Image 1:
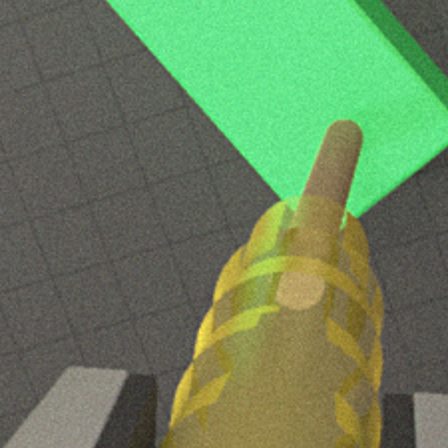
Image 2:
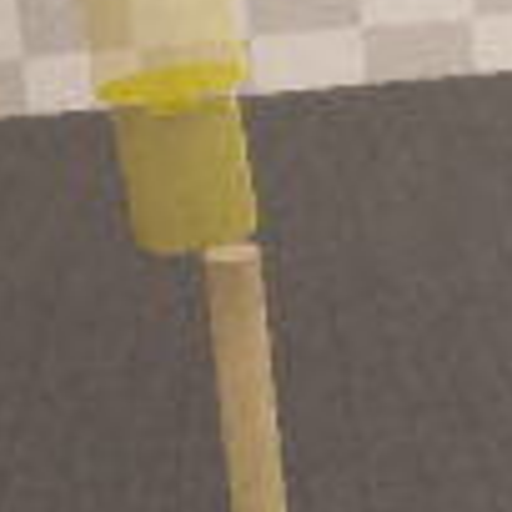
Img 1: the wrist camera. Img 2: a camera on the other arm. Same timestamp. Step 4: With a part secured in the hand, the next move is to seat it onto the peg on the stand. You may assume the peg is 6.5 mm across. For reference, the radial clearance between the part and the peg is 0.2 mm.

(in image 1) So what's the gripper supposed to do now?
Swing the part's back end 2° left and 2° away from the camera, pivoting on its leading end. Shift the part 6 mm away from the camera. Then slide it straight on.
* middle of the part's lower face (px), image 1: [308, 252]
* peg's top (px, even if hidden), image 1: [297, 283]
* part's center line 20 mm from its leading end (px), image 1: [296, 318]
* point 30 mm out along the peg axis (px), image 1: [258, 400]
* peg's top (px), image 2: [231, 252]
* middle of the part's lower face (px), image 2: [197, 234]
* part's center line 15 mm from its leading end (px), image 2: [175, 106]
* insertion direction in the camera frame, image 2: [0.07, 0.94, 0.32]
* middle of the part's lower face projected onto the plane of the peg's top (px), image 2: [201, 267]
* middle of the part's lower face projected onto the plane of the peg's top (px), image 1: [312, 240]
